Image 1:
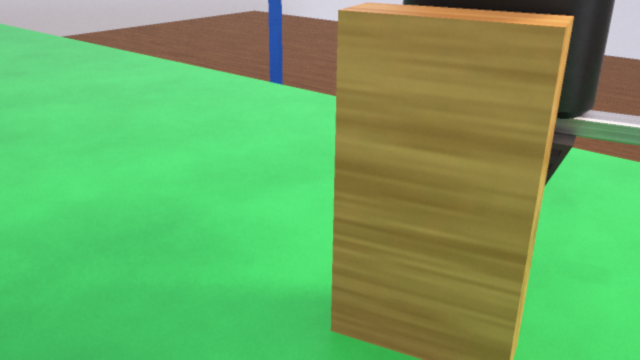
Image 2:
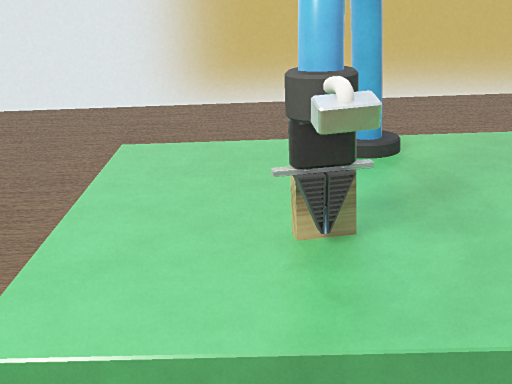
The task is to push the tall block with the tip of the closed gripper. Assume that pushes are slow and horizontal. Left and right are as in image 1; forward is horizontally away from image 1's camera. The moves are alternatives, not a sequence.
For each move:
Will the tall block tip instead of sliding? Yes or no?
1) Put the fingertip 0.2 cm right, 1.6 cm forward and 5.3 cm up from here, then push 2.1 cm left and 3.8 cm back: Yes
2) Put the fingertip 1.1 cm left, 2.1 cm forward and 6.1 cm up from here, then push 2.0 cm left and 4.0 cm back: Yes
